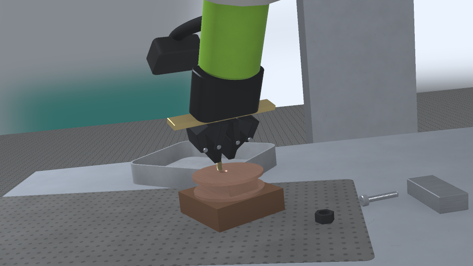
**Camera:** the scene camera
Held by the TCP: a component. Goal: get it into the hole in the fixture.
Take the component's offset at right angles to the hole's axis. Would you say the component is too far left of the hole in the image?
Yes
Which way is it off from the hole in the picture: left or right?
Left
